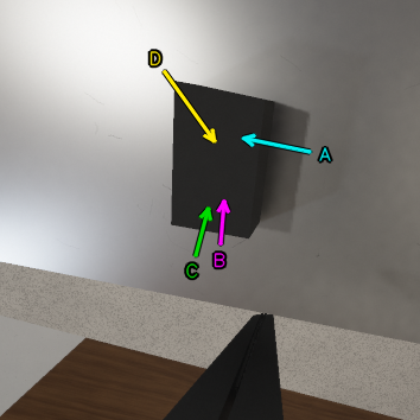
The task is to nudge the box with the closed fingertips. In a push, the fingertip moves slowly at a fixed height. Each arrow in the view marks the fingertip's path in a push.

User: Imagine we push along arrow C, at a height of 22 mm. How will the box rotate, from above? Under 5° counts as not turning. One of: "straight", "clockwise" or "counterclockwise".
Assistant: straight
